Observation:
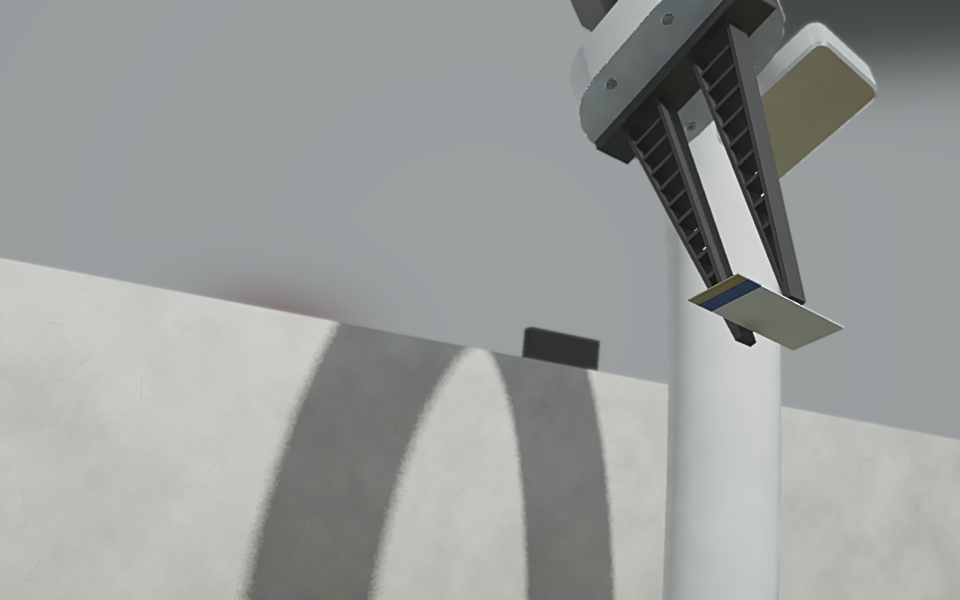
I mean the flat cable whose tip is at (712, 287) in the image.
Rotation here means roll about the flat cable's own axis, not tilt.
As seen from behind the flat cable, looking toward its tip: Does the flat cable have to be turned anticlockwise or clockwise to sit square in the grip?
Clockwise
